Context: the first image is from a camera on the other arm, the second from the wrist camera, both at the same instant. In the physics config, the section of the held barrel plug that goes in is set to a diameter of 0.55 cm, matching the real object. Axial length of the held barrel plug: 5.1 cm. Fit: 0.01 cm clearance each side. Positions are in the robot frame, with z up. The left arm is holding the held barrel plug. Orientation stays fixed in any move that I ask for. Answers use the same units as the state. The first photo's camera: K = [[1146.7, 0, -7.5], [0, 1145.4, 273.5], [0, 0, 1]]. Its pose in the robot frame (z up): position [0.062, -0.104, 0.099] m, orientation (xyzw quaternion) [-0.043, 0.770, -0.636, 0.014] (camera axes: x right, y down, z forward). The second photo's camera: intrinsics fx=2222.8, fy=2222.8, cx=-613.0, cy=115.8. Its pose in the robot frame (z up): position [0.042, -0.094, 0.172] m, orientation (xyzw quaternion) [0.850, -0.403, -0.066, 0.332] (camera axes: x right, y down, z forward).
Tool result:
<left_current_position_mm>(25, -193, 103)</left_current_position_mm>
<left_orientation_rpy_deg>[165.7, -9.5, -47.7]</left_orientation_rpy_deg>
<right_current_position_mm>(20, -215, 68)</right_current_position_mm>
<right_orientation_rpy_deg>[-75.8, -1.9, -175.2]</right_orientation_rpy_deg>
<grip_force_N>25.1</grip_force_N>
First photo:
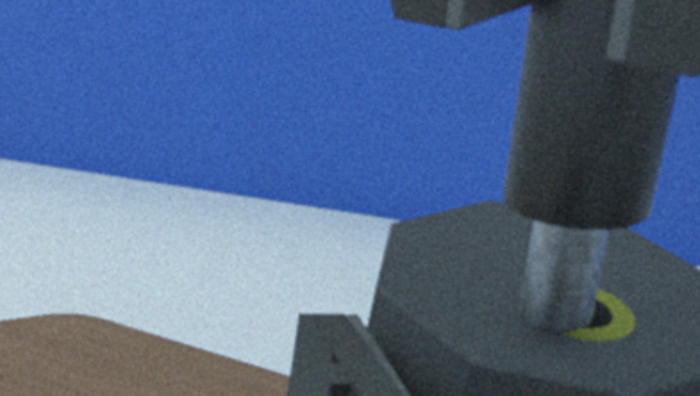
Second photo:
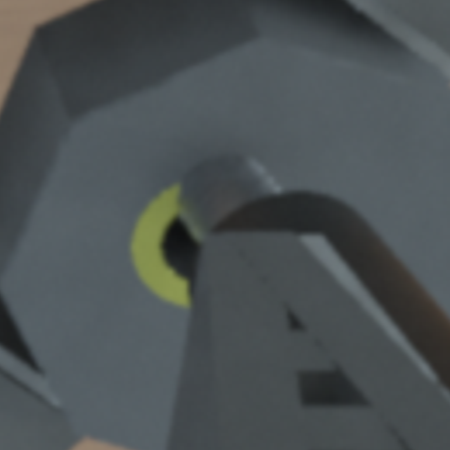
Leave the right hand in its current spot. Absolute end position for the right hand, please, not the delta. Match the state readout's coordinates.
(20, -215, 68)
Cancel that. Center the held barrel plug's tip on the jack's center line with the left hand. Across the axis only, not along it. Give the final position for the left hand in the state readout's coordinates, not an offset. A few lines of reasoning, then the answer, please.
Now at (25, -193, 103)
Move by (-3, -2, 1)
x: 25 - 3 = 22
y: -193 - 2 = -195
z: 103 + 1 = 104
=> (22, -195, 104)
